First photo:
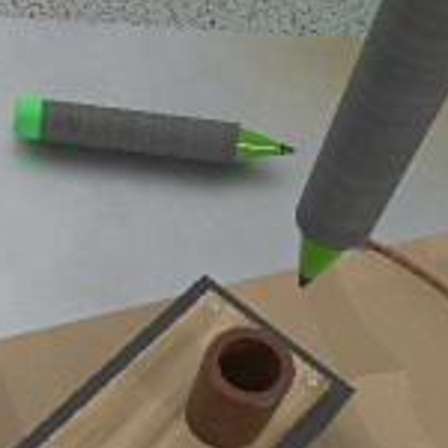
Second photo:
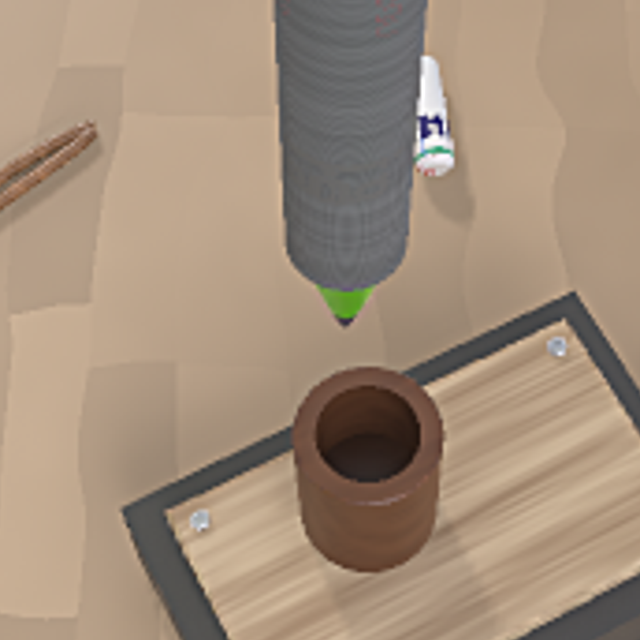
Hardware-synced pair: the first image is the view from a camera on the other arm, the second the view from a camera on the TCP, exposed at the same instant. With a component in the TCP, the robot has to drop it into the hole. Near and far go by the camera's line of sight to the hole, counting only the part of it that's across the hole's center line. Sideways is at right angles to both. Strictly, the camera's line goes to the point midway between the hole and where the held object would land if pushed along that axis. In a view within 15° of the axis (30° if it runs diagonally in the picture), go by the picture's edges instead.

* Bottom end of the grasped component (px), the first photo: (302, 285)
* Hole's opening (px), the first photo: (250, 364)
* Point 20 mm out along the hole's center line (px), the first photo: (267, 330)
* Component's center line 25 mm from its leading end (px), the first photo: (332, 222)
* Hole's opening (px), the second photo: (368, 433)
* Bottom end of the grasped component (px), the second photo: (345, 322)
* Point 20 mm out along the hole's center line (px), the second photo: (367, 383)
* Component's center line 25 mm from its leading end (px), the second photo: (346, 240)
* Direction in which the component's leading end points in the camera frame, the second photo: [-0.06, 0.39, 0.92]
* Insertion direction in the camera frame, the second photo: [-0.04, 0.41, 0.91]
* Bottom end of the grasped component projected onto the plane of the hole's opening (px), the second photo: (348, 433)
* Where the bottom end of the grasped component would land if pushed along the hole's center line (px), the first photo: (260, 362)

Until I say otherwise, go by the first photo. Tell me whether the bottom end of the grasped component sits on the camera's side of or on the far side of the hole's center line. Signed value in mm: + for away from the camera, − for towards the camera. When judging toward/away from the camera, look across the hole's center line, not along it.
2.5

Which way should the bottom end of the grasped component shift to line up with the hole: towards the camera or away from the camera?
Towards
